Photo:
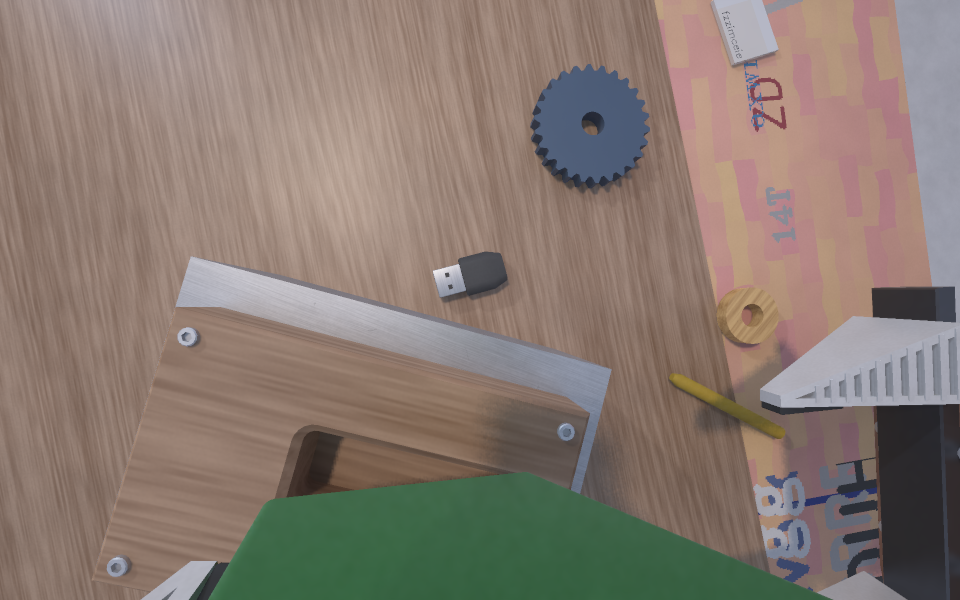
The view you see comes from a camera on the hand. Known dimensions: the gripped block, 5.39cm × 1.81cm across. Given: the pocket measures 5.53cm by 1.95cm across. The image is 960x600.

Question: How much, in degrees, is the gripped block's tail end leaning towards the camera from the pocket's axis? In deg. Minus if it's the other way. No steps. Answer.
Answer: 13

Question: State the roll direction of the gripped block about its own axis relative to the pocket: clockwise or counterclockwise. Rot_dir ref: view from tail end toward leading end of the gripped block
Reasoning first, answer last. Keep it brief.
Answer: Across its leading end, its midline runs from (256, 556) to (536, 515)
Matched to the pocket, that would run from (265, 513) to (534, 550)
So it's rolled about 14° counterclockwise
Final answer: counterclockwise

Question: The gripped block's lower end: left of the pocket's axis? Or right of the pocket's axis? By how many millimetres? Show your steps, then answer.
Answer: Leading end at (412, 533), pocket at (408, 498)
Gap along the axis ≈ 17.3 mm
Pushed straight in, it lands at (417, 493)
Its miss has a component of 8.1 px right
Scale that way ≈ 4.24 px/mm
Offset = 8.1 / 4.24 = 1.9 mm
Final answer: right, 1.9 mm

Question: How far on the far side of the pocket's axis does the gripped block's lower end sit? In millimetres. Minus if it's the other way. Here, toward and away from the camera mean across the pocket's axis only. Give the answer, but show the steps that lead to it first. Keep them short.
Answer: Leading end at (412, 533), pocket at (408, 498)
Gap along the axis ≈ 17.3 mm
Pushed straight in, it lands at (417, 493)
Its miss has a component of 6.2 px closer to the camera
Scale that way ≈ 4.29 px/mm
Offset = 6.2 / 4.29 = 1.4 mm
Final answer: -1.4

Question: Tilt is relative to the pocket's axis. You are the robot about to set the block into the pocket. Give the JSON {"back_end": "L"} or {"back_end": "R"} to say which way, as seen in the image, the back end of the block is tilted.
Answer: {"back_end": "R"}

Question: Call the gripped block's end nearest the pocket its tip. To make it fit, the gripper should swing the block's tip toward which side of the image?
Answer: Right

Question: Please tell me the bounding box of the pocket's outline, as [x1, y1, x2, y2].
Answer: [279, 430, 530, 564]

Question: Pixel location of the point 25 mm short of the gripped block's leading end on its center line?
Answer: (445, 592)

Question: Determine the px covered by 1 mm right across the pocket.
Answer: 4.3

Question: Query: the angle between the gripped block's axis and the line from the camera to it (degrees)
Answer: 20°

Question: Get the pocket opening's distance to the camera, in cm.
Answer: 10.8 cm

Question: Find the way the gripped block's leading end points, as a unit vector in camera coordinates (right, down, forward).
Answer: [-0.34, 0.20, 0.92]

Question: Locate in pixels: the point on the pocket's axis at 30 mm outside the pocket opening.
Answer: (393, 584)

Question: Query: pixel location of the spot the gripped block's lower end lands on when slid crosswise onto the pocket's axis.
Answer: (401, 540)
